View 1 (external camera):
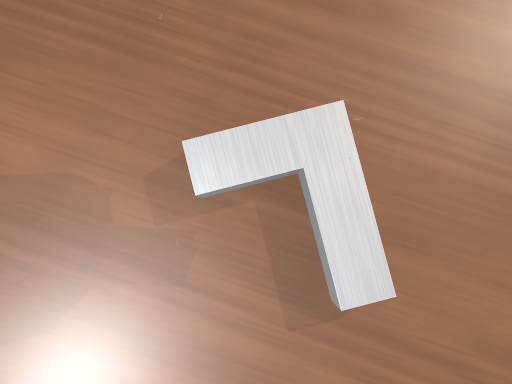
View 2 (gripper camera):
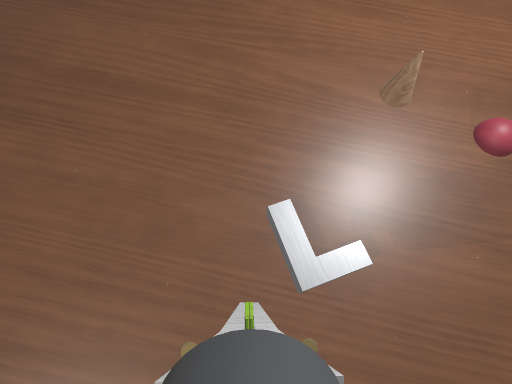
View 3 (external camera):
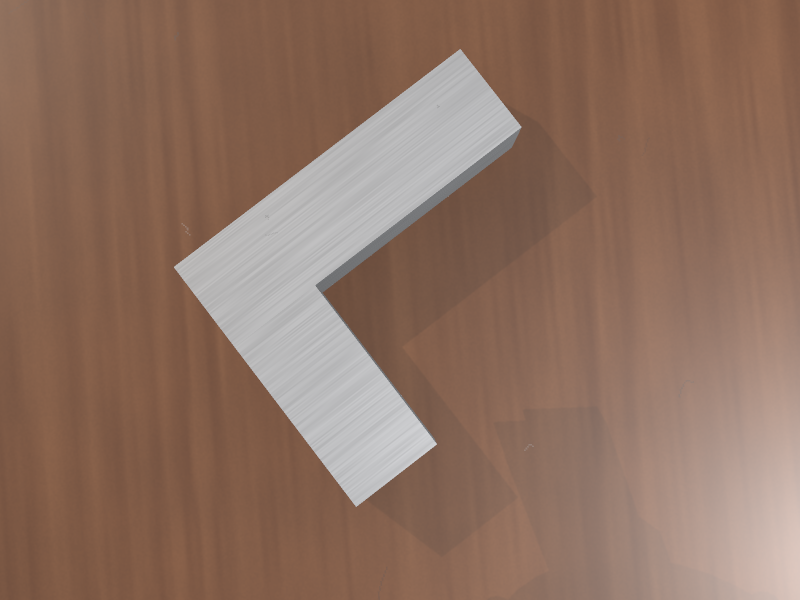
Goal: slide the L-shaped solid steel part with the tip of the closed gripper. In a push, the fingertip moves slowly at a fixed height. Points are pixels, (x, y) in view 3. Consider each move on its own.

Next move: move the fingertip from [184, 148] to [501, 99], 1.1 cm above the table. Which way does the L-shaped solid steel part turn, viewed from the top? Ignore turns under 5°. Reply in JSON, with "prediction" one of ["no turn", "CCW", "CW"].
{"prediction": "CW"}

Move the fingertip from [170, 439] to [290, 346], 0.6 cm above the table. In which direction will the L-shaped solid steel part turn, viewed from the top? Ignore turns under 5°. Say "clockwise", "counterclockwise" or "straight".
straight

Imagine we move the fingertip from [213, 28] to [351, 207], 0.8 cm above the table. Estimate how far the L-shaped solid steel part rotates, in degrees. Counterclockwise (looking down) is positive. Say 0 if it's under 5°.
-8

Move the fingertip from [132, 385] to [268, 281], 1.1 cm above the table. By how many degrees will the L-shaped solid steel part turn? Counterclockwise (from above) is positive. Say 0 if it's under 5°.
-12

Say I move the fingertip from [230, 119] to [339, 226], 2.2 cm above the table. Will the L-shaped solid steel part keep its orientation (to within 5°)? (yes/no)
no
